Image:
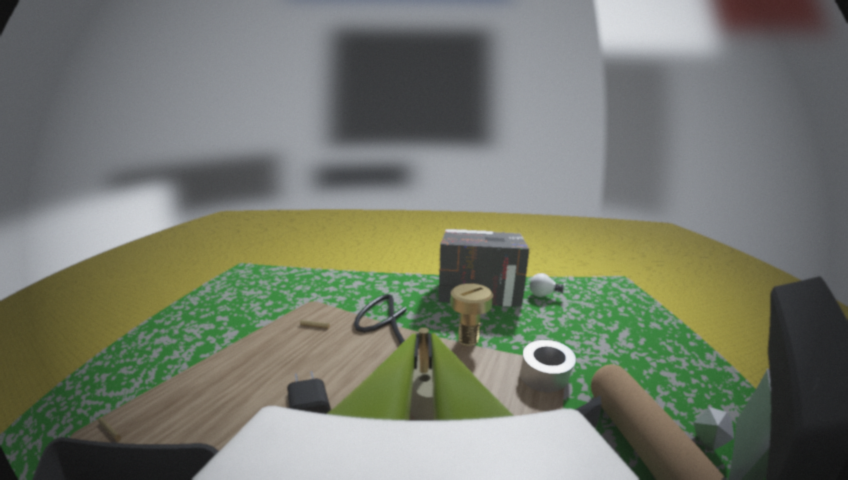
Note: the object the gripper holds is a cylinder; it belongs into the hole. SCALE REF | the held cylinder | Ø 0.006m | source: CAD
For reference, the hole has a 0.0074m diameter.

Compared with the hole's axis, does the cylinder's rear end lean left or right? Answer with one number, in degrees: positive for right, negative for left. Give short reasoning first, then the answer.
Tip at x=423, y=370
30 mm back along its center line: x=423, y=334
If it were straight, that would be at x=424, y=334
The difference has a component of 0.5 px left
At about 1.63 px/mm, that's 0.5 / 1.63 = 0.3 mm
Its rear end leans asin(0.3 / 30) = 1° that way, so its tip points right
So: -1
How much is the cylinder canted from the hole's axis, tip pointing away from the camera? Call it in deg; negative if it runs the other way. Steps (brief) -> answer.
If it were straight, the cylinder would be seen about 49° from end-on
It's seen about 48° from end-on
Its rear end leans 49 - 48 = 1° towards the camera, so its tip points away from the camera
So: +1
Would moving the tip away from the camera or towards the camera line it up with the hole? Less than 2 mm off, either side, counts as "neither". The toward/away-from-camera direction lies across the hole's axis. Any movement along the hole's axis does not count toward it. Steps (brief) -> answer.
Tip at x=423, y=370, hole at x=424, y=377
Gap along the axis ≈ 3.9 mm
Pushed straight in, it lands at x=423, y=374
Its miss has a component of 2.9 px away from the camera
Scale that way ≈ 0.96 px/mm
Offset = 2.9 / 0.96 = 3.0 mm
So: Towards
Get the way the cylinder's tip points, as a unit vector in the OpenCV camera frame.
[0.00, 0.96, 0.29]
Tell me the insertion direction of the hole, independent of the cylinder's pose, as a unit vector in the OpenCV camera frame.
[-0.01, 0.96, 0.27]
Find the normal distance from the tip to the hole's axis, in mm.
3.1 mm
